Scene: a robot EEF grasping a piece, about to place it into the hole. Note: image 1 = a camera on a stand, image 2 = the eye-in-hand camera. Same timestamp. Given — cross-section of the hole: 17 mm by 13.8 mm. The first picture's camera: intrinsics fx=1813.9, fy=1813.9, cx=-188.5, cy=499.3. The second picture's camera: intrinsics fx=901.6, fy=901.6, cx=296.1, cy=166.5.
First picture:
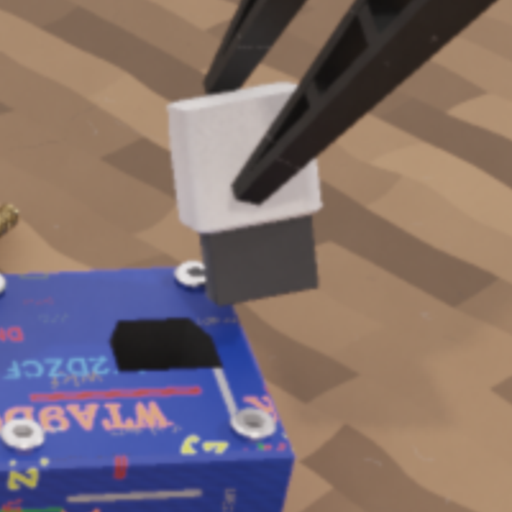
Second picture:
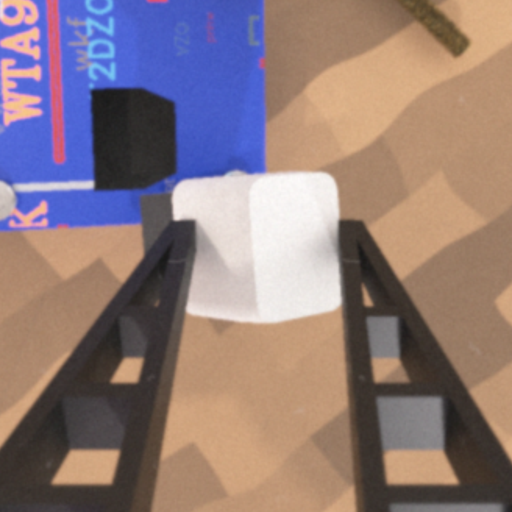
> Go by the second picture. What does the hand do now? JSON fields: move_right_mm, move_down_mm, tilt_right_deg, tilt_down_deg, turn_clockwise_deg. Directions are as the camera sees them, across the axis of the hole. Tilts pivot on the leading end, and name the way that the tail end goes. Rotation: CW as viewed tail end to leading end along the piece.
{"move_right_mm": -6.3, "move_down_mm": -16.5, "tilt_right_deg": -26, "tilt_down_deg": 9, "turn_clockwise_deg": 0}
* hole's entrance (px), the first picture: (162, 344)
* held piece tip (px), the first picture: (258, 291)
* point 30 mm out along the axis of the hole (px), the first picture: (187, 185)
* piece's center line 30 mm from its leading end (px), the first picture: (236, 106)
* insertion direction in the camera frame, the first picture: [0.00, 0.74, 0.67]
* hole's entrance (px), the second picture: (134, 139)
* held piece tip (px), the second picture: (177, 241)
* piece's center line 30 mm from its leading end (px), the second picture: (291, 245)
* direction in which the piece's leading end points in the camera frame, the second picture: [-0.62, 0.05, 0.78]
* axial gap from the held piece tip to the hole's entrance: 5 mm
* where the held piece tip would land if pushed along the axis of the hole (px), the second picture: (175, 235)
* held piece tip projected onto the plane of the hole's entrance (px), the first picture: (253, 316)
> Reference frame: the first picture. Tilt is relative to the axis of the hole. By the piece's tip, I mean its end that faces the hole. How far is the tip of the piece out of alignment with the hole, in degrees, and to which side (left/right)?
17 degrees, right
